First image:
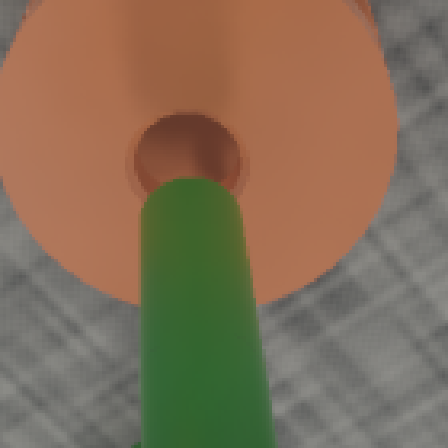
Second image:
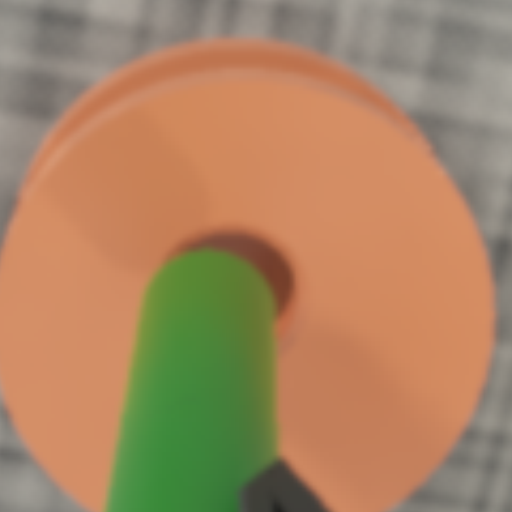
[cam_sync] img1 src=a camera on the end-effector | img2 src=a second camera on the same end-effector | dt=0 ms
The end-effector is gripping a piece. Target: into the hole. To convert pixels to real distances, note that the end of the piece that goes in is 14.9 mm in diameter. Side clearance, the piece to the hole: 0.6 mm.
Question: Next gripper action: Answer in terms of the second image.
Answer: Tilt the piece's tail end 3° to the right and 2° nearer to the camera, pivoting on its tip. Shift the piece 0.27 cm to the right and 0.25 cm further from the camera. Then push it straight in.
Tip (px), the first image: (190, 224)
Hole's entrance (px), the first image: (187, 166)
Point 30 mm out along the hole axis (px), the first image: (180, 267)
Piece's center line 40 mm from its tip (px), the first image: (204, 386)
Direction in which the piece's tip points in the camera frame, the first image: [-0.06, -0.53, 0.84]
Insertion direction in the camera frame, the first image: [0.01, -0.54, 0.84]
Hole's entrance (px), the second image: (230, 300)
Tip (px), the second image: (207, 314)
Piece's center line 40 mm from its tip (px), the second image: (194, 480)
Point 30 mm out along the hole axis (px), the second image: (240, 395)
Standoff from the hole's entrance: 1.14 cm
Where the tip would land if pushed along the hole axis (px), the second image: (205, 282)
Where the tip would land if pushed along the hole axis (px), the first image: (192, 188)
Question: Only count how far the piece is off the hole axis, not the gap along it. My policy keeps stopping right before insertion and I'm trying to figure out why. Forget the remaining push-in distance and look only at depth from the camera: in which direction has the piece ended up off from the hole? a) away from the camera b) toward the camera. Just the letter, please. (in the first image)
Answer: a
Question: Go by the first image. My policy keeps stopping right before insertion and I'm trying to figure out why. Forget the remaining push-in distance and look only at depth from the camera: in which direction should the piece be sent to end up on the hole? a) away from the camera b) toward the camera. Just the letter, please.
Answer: b
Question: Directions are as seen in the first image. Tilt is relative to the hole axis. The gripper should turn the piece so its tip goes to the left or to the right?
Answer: So the tip goes to the right.
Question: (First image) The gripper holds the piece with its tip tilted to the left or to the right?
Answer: The tip is tilted to the left.
